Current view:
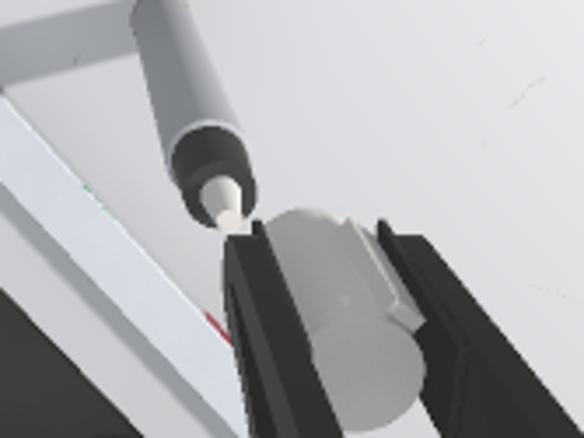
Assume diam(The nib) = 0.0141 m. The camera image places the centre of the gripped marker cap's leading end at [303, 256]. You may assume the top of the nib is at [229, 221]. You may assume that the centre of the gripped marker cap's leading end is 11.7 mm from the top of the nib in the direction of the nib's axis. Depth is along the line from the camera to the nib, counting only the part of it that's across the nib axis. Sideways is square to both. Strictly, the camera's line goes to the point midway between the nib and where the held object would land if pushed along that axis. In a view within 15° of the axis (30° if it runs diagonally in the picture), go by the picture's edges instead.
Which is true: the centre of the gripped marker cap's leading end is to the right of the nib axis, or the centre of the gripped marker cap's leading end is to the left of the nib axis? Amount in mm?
8.7 mm right
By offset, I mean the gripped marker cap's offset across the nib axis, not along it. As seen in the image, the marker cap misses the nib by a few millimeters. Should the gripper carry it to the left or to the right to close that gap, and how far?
To the left, 8.7 mm
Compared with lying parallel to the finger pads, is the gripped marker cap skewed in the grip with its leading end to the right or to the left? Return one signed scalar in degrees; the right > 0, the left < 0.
0
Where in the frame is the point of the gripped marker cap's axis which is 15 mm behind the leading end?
[328, 312]
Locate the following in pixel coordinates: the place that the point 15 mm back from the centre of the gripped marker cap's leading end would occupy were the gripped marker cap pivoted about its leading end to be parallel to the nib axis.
[328, 312]
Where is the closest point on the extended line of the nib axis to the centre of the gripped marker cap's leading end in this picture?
[241, 258]
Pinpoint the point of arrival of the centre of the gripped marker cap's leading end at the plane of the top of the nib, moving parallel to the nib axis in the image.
[286, 220]
